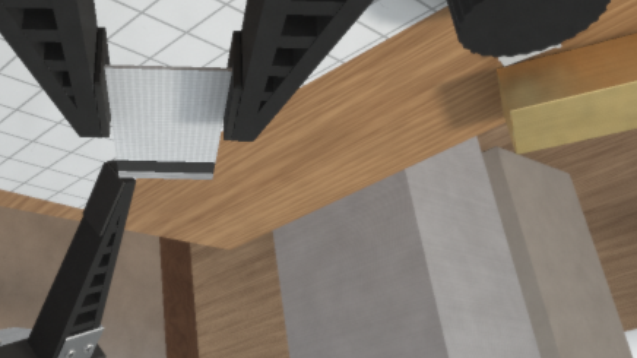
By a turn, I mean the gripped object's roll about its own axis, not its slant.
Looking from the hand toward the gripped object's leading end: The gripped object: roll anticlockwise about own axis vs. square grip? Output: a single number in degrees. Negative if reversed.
0
